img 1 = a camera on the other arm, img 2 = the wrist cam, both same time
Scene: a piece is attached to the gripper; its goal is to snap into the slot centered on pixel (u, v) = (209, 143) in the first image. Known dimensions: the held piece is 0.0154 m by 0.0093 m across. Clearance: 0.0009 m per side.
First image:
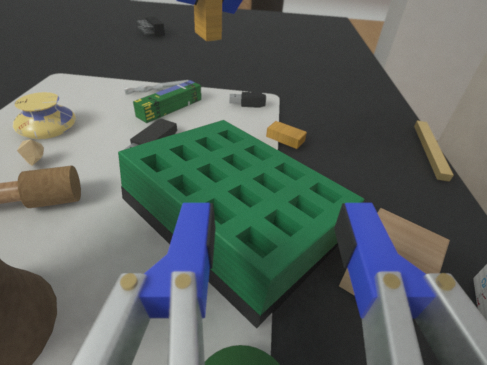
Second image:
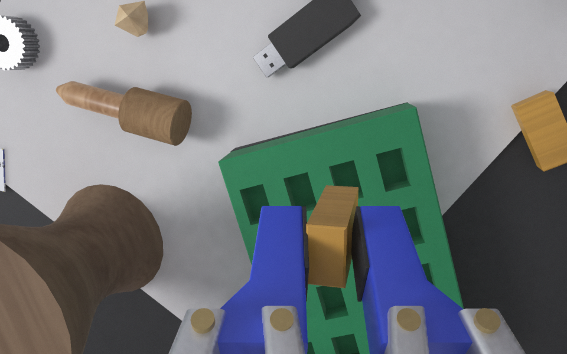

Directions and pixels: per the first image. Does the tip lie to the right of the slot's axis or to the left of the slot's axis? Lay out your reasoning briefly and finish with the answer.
Tip at (208, 36), slot at (209, 143)
Gap along the axis ≈ 65.9 mm
Pushed straight in, it lands at (200, 139)
Its miss has a component of 8.4 px left
Scale that way ≈ 1.49 px/mm
Offset = 8.4 / 1.49 = 5.6 mm
=> Left

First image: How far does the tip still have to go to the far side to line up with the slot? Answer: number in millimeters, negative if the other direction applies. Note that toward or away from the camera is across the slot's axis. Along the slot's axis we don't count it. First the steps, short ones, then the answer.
The first image: tip at (208, 36), slot at (209, 143)
The second image: tip at (341, 210), slot at (346, 182)
Let g be the gap along the axis, d the offset away from the first image's camera, and s the offset to the right in the first image
s ≈ -5.7 mm
In the first image it looks 60.0 mm out along the axis: 0.87 g + 0.49 d + 0.01 s = 60.0
In the second image it looks 8.3 mm out along the axis: 0.24 g - 0.82 d + 0.52 s = 8.3
Solving: g = 65.9 mm, d = 5.6 mm
=> -5.6

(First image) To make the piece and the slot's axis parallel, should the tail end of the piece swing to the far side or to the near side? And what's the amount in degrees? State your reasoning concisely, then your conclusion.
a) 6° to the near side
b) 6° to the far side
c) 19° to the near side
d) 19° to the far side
If it were straight, the piece would be seen about 78° from end-on
It's seen about 72° from end-on
Its tail end leans 78 - 72 = 6° to the near side, so its tip points to the far side
=> b

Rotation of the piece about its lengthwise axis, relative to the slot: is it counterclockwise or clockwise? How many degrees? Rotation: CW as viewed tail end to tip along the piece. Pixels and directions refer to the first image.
Clockwise, 16°

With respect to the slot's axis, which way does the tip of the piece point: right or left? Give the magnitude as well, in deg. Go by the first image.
Right, 5°

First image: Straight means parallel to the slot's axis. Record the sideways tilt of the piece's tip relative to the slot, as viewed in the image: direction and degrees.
Right, 5°
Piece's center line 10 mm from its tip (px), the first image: (207, 17)
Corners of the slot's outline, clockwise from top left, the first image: (194, 140), (206, 136), (223, 147), (211, 151)
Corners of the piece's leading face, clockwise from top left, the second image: (328, 186), (356, 188), (355, 234), (327, 231)
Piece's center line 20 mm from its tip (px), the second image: (332, 237)
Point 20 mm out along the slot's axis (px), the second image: (347, 194)
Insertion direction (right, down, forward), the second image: [0.12, -0.22, 0.97]
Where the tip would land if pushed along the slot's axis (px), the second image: (340, 165)
